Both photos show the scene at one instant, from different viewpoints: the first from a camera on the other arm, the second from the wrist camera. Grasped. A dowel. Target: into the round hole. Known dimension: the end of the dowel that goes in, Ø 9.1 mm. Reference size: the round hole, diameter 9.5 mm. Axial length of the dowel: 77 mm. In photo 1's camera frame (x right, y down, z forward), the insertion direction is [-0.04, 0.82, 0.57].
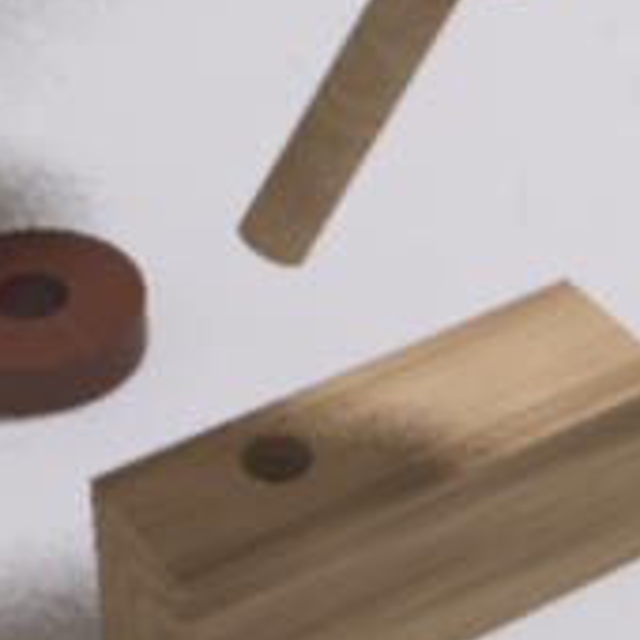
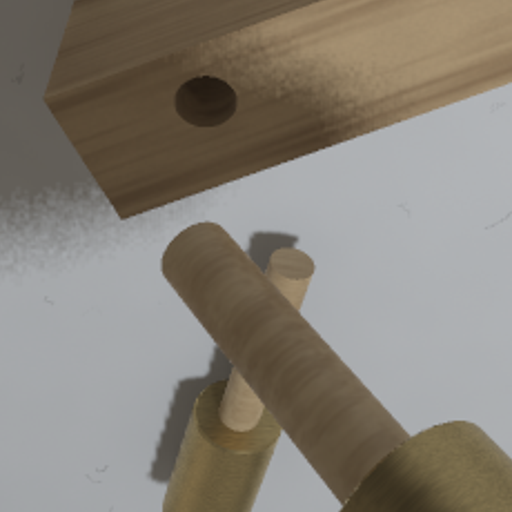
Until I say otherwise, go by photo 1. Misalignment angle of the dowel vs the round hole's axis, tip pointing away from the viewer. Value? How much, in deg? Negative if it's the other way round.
-7.4
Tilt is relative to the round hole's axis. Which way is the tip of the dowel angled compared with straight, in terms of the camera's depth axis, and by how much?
Toward the camera, 7.4°
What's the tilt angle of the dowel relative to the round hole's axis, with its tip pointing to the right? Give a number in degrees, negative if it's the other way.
-28.5
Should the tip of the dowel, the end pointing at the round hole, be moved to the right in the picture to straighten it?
Yes
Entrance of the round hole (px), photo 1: (276, 458)
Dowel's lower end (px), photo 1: (271, 243)
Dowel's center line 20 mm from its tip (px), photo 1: (349, 110)
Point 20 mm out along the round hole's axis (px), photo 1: (273, 335)
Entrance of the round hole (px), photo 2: (206, 102)
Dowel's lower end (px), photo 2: (195, 253)
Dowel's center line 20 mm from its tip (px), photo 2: (277, 351)
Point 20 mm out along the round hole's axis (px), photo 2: (200, 184)
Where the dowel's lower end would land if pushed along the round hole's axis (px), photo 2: (205, 101)
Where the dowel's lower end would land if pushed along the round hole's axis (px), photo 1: (276, 457)
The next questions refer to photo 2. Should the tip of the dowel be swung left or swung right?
It should be swung right.
